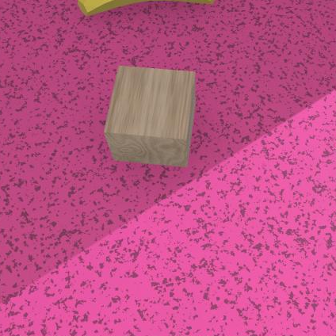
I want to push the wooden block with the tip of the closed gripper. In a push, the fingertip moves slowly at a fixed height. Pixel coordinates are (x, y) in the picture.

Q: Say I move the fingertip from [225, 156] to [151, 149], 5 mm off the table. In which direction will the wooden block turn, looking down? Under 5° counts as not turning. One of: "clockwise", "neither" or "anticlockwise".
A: clockwise
